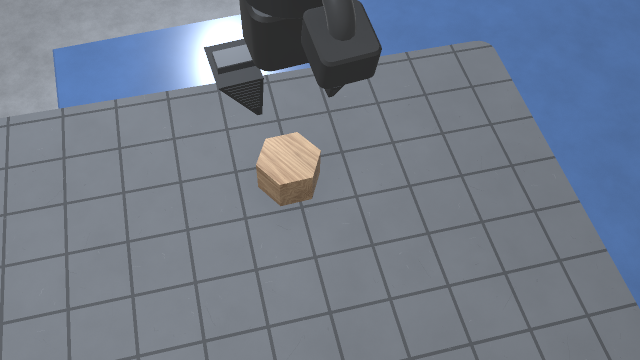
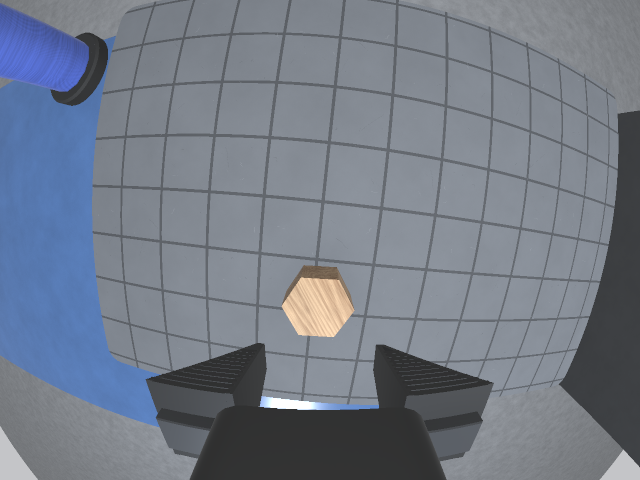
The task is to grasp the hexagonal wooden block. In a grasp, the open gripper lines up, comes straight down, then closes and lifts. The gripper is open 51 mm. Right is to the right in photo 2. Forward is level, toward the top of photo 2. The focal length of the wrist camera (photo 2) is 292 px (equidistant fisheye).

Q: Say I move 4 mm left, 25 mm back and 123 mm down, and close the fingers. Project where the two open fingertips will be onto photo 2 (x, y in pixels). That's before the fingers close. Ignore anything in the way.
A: (287, 302) and (344, 303)

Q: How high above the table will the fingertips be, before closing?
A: 18 mm

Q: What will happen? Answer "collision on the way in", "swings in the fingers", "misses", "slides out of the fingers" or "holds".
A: collision on the way in
